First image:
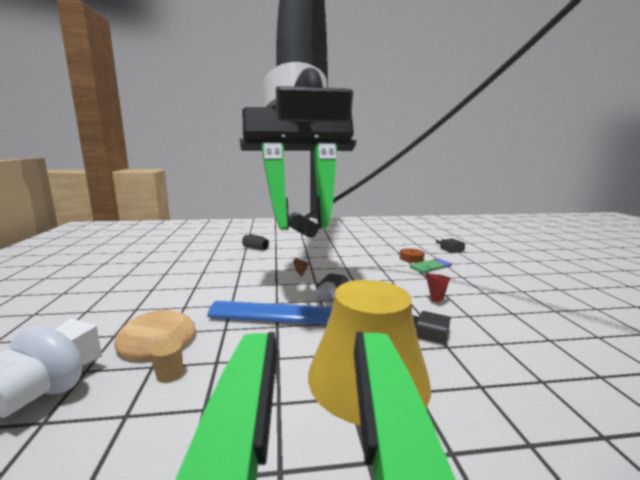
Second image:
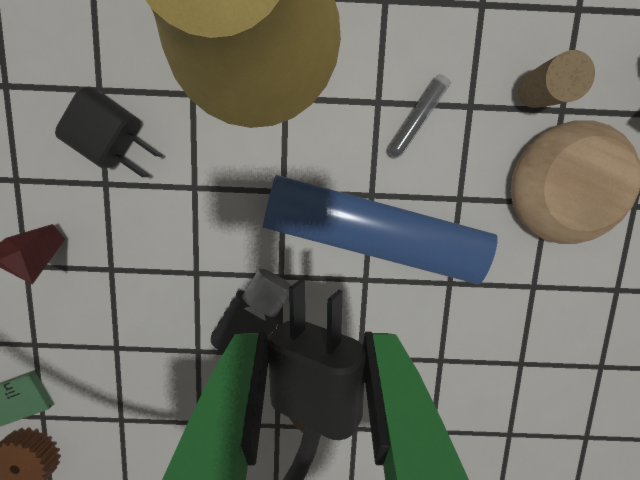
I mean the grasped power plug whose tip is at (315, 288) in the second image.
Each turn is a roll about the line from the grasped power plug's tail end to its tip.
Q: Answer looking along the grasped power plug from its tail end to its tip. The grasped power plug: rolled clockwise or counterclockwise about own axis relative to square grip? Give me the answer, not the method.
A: counterclockwise
